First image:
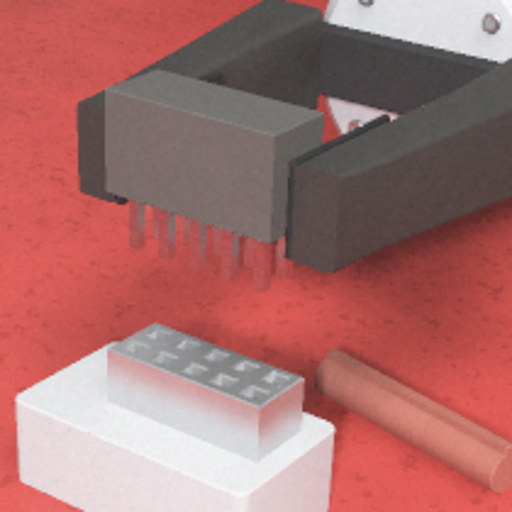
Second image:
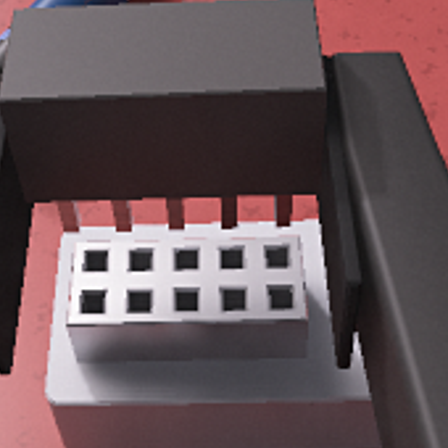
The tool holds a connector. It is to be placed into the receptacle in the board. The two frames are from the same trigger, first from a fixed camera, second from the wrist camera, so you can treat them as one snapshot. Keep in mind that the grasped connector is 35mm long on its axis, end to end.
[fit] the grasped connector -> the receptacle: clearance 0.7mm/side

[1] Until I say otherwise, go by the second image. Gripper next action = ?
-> It's lined up and straight, so push it straight in.
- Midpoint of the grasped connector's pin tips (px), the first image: (209, 261)
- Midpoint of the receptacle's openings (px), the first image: (204, 362)
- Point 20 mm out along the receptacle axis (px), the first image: (206, 277)
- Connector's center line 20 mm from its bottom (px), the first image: (211, 170)
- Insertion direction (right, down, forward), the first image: [-0.04, 0.87, 0.50]
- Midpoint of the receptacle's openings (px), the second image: (186, 278)
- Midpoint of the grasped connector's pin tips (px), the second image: (177, 201)
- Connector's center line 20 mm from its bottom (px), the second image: (168, 118)
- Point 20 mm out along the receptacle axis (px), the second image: (179, 212)
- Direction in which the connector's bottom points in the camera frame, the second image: [0.07, 0.70, 0.71]
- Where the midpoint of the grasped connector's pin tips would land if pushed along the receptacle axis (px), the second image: (185, 281)
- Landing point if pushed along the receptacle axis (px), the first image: (206, 361)
